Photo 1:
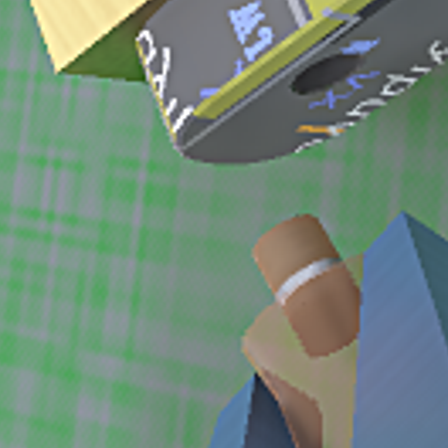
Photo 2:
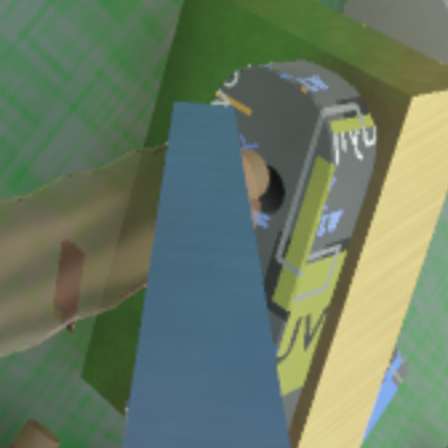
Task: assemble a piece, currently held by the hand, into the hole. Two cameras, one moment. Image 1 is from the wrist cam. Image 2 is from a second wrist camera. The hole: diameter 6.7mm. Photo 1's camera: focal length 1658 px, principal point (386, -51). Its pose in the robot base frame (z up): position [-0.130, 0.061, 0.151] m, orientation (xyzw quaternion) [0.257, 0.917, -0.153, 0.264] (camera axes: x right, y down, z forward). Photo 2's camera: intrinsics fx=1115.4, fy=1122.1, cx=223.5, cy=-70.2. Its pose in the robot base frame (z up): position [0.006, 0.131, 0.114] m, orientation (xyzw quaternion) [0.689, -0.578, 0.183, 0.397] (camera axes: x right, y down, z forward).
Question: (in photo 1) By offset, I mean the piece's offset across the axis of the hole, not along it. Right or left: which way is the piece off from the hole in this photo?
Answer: It's off to the left.

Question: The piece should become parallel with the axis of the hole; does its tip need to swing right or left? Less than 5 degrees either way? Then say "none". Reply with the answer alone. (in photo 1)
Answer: Right

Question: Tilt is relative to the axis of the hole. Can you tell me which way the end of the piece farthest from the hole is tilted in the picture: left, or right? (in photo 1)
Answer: Right

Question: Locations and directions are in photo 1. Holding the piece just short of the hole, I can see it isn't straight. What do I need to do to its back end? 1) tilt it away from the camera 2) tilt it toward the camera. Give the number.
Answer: 1

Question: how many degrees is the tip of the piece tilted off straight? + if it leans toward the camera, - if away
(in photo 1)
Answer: -4.6°
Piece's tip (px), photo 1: (284, 236)
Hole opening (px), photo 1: (328, 73)
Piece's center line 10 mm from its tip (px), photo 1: (340, 334)
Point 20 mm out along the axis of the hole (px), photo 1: (417, 276)
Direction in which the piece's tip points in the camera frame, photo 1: [-0.49, -0.73, 0.47]
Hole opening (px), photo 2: (264, 189)
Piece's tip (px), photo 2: (250, 172)
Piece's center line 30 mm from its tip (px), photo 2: (69, 249)
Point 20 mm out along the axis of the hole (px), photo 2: (167, 214)
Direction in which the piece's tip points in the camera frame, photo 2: [0.68, -0.12, 0.72]
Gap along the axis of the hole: 12 mm
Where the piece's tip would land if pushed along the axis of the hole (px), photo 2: (307, 159)
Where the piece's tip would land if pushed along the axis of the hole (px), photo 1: (233, 112)

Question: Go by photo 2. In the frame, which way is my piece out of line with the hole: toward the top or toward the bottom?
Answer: top

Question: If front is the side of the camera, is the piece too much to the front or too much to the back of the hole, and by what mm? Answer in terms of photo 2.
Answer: Too much to the front, 9 mm.

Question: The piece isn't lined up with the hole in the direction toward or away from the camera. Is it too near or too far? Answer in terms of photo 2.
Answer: Too near
